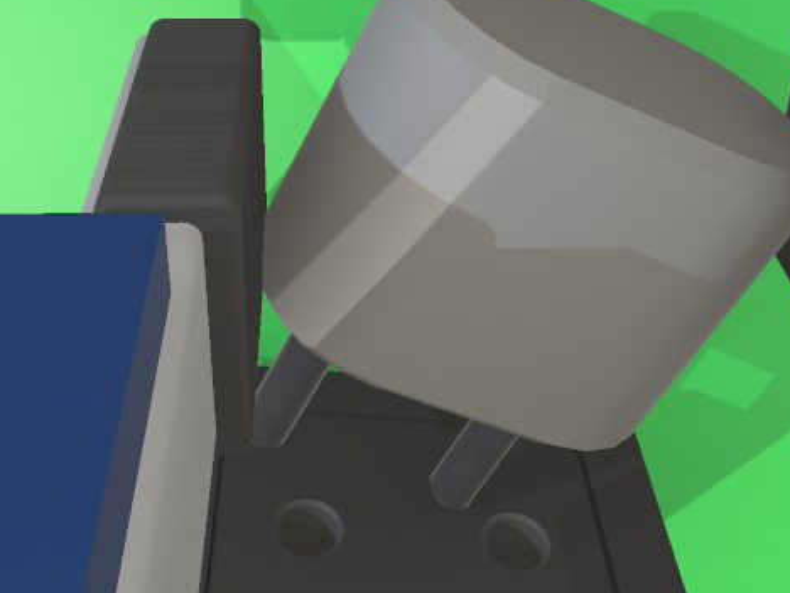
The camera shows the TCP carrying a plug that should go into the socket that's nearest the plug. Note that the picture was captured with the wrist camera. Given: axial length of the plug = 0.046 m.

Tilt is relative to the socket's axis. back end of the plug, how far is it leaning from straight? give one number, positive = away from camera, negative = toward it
+4°

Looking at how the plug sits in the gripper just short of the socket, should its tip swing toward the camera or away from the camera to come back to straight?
Its tip should swing 4° away from the camera.

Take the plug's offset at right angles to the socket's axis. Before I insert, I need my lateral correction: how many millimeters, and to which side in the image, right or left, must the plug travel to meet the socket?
6.2 mm, right

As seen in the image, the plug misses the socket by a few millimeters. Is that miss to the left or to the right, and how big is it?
To the left, 6.2 mm

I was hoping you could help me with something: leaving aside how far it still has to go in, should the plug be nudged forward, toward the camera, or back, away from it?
forward

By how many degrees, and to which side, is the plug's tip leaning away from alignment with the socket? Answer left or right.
18 degrees, left
